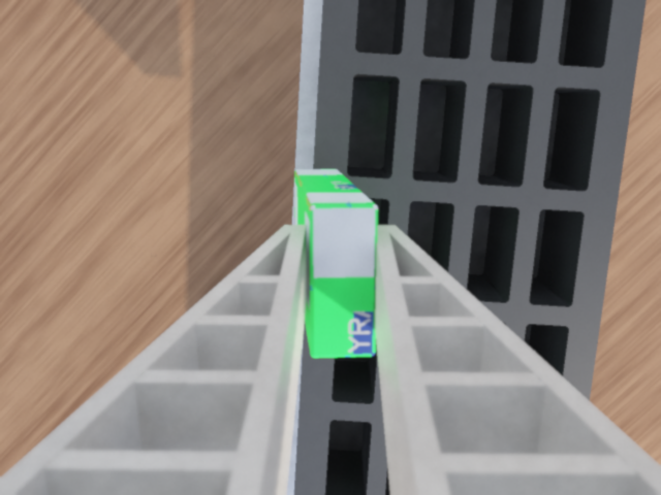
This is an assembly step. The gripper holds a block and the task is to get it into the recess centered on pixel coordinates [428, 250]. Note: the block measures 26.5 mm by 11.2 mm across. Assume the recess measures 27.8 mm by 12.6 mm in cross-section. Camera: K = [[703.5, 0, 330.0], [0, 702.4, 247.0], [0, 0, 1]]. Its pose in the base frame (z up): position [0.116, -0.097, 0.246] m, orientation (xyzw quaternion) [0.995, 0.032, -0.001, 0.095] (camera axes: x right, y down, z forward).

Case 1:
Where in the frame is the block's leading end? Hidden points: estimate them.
(316, 219)
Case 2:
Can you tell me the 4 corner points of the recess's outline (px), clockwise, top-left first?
(410, 200), (455, 203), (445, 299), (401, 296)
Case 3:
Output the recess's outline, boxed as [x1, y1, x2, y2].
[401, 200, 455, 299]
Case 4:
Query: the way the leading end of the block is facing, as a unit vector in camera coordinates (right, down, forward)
[-0.09, -0.20, 0.98]
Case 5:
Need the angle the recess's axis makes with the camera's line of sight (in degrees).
13°
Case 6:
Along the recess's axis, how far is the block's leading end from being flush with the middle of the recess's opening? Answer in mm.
Hard to tell when looking along the axis: about 3 to 24 mm. A look from the side would help.
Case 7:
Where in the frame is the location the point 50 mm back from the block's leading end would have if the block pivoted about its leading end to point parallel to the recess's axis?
(309, 258)
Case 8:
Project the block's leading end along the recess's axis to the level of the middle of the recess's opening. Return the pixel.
(317, 212)
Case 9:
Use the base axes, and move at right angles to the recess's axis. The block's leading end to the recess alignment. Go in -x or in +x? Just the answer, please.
+x
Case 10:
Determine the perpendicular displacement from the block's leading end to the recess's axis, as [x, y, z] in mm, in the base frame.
[31.9, -8.8, 0.0]
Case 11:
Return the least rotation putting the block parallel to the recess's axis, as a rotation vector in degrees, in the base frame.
[0, -5, 0]
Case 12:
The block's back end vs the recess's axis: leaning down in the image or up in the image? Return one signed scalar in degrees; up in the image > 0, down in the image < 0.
0
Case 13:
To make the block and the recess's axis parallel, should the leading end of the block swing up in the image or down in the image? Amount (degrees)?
0°
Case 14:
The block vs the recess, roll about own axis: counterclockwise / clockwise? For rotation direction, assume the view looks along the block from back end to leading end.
Counterclockwise
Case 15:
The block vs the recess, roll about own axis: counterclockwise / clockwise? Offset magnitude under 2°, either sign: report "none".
Counterclockwise
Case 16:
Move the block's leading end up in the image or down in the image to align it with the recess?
Down
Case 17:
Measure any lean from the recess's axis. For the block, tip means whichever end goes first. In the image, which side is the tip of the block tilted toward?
Left
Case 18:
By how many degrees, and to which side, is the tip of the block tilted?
5° to the left
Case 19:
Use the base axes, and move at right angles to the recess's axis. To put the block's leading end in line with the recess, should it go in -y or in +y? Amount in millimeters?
-y, 8.8 mm
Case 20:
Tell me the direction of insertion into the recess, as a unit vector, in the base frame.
[0.00, 0.00, -1.00]
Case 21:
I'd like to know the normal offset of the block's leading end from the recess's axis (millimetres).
33.1 mm
